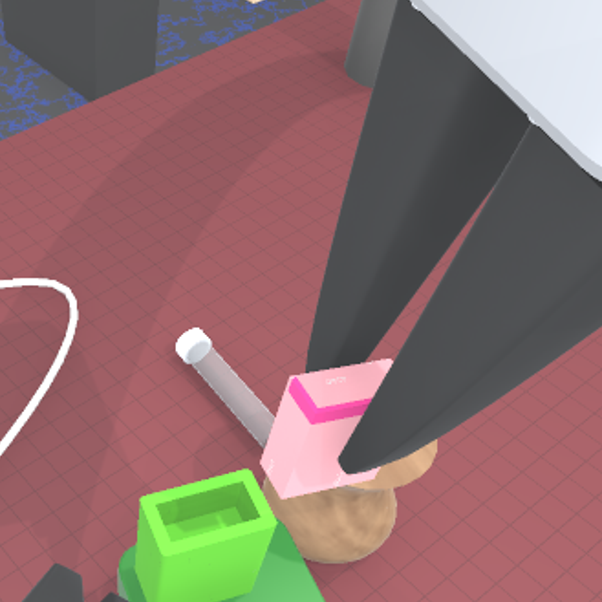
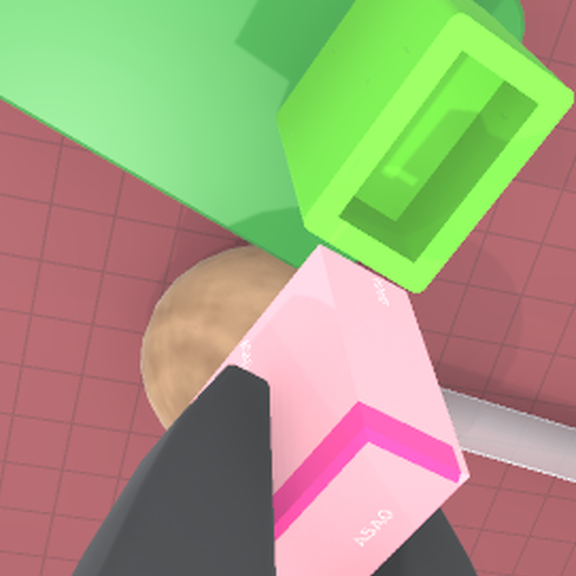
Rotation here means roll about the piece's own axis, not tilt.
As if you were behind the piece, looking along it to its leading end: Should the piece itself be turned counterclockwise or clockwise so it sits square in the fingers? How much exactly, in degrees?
0°

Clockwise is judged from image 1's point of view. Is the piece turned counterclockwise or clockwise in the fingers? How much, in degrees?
0°
